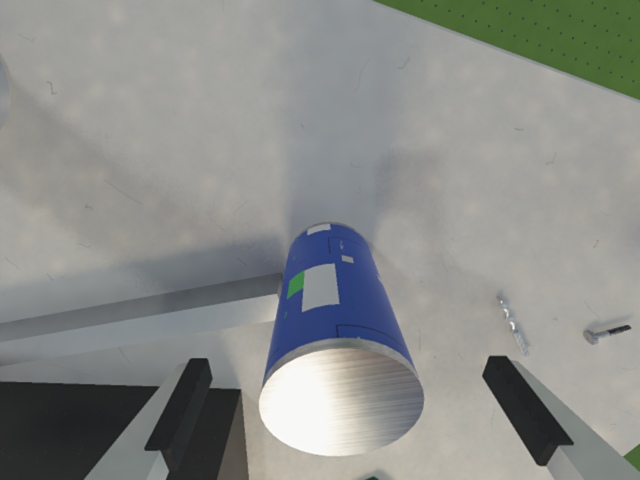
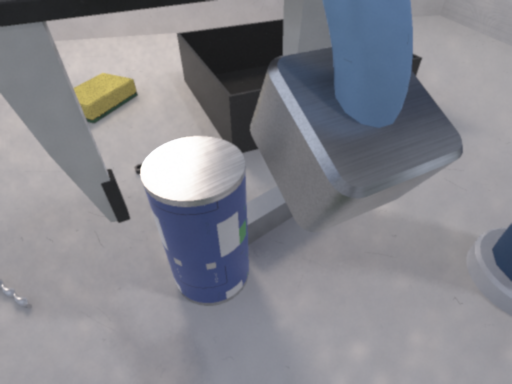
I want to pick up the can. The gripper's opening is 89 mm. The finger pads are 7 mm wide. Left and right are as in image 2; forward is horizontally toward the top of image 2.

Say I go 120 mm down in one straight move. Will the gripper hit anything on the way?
Yes
